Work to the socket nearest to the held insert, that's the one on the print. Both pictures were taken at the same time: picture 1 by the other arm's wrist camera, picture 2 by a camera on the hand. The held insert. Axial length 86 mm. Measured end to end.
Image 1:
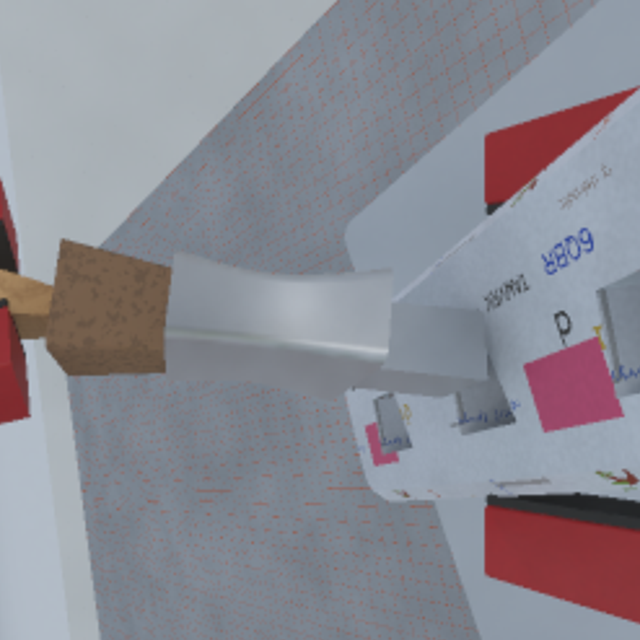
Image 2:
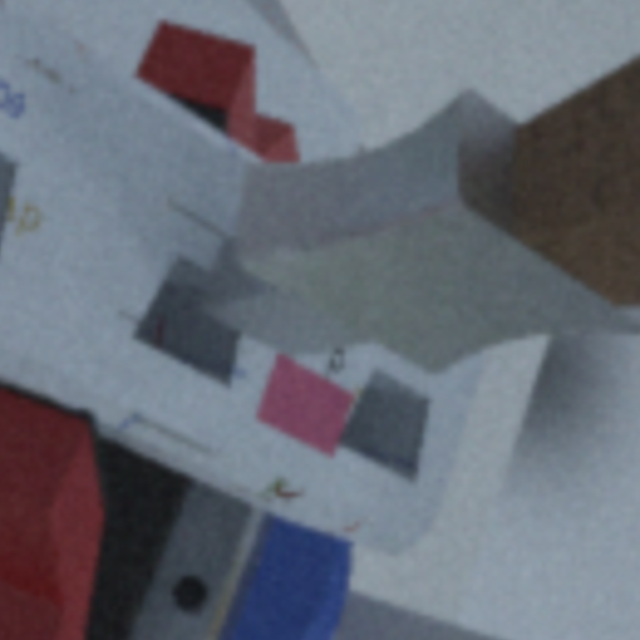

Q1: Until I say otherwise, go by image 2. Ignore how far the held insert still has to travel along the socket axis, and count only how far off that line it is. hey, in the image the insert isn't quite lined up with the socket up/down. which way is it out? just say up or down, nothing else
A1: up
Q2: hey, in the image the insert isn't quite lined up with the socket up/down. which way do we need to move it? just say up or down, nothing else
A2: down
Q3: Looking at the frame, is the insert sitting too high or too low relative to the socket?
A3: Too high
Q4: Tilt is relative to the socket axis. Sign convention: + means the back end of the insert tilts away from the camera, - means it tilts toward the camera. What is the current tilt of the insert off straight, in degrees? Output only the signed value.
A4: +2
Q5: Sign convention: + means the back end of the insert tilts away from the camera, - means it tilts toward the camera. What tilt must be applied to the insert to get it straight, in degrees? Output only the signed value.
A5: -2
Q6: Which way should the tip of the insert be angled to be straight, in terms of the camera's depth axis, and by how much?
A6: Away from the camera, 2°
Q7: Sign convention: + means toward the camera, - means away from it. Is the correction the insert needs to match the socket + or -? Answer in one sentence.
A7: The correction is +.
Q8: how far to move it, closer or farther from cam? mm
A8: closer, 5.1 mm
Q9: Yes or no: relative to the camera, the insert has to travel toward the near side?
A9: Yes
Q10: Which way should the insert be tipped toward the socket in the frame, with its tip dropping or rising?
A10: rising
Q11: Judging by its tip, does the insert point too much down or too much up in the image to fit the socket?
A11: down
